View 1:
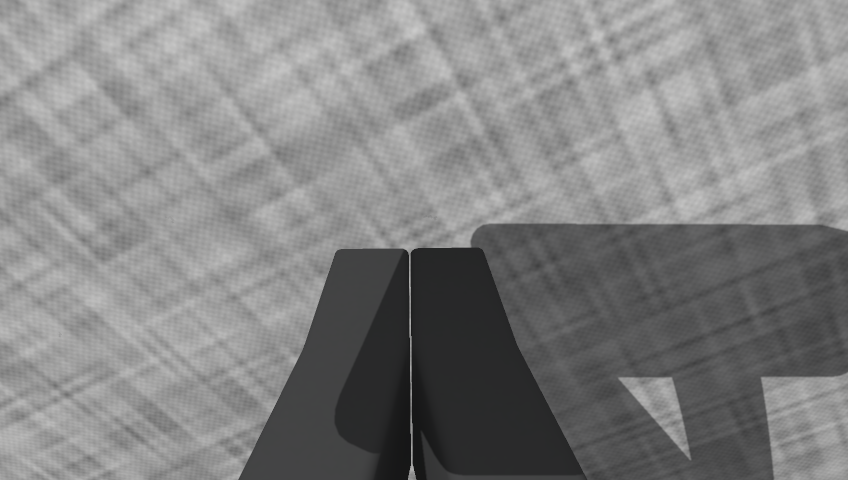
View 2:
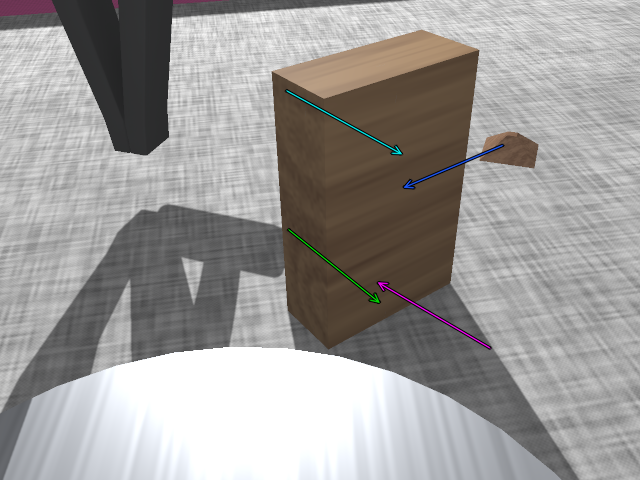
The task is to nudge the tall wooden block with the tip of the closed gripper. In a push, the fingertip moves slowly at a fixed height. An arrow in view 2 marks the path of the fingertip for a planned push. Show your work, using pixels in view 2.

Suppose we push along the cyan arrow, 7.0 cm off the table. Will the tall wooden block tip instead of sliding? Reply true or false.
Center of mass: (374, 192)
Path: (286, 90) to (400, 153)
The push is 7.0 cm up, and the edge of the base is 1.3 cm past the center of mass.
Tipping takes table friction over about 0.2, and most tables have more.
Answer: true
